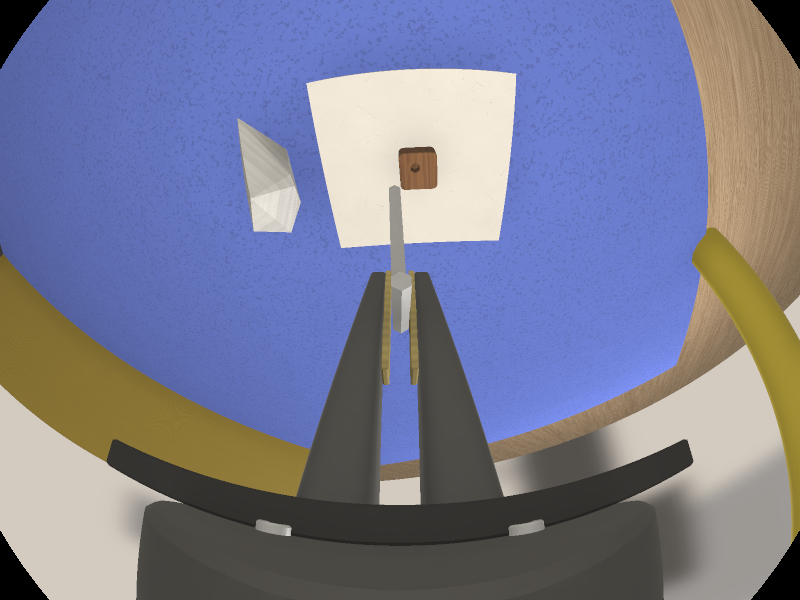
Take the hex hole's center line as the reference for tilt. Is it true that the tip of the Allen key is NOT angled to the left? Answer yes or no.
no

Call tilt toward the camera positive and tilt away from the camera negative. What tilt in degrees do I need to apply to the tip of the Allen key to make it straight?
-14°

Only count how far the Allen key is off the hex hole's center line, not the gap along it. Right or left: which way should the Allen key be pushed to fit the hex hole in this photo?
It should be pushed to the right.

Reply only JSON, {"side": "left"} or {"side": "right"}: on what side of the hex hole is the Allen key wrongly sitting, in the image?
{"side": "left"}

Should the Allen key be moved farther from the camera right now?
Yes

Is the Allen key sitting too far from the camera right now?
No

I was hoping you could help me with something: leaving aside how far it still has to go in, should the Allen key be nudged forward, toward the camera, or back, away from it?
back
